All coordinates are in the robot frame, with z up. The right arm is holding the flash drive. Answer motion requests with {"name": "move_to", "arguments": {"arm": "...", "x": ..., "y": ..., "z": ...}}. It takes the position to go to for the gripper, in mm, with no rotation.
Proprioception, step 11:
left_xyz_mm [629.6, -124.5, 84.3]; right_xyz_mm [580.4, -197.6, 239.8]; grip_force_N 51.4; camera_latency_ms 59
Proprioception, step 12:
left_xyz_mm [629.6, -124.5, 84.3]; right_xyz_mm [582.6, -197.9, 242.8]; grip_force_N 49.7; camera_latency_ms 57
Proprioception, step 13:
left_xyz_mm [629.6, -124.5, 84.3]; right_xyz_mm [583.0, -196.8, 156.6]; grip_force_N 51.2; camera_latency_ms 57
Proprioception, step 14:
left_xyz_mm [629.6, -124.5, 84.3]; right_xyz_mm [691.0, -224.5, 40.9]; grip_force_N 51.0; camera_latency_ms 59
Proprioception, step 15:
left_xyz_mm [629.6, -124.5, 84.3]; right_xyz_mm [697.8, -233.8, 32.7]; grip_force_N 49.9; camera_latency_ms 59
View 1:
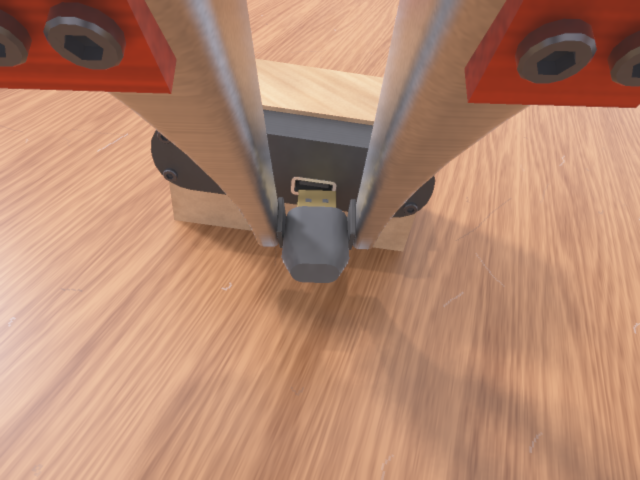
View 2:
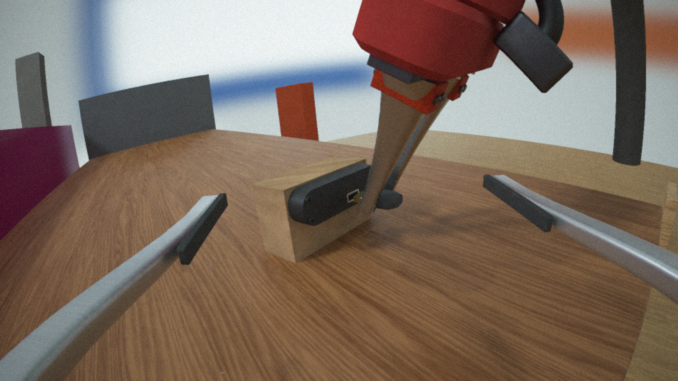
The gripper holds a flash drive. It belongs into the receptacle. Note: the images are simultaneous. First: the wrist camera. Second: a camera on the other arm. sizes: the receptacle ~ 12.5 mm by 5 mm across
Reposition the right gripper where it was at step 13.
{"name": "move_to", "arguments": {"arm": "right", "x": 583.0, "y": -196.8, "z": 156.6}}
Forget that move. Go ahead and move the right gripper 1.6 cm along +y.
{"name": "move_to", "arguments": {"arm": "right", "x": 697.8, "y": -217.8, "z": 32.7}}
